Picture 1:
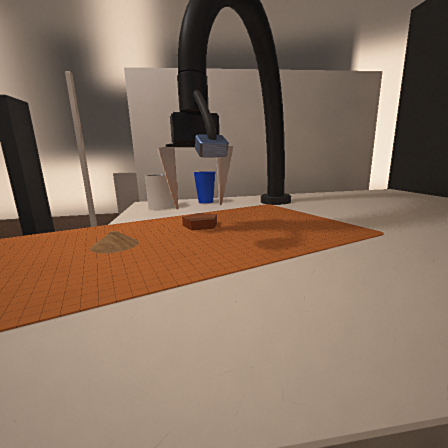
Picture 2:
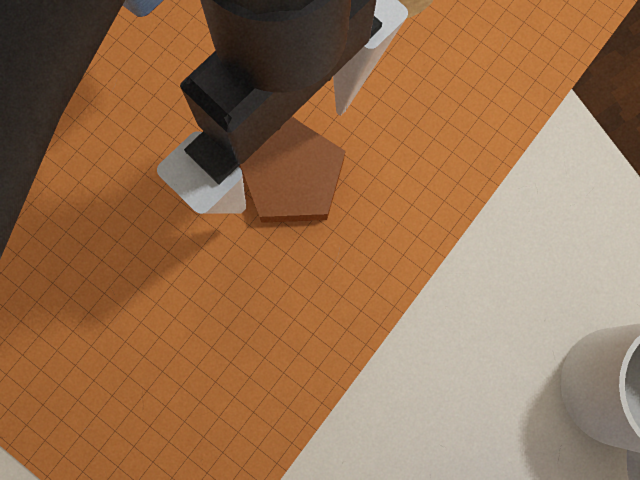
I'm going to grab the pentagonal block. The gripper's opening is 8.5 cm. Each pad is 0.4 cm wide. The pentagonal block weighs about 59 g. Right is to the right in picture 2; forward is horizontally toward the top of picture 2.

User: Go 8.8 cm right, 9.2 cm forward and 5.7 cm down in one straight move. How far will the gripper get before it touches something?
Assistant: About 4.9 cm
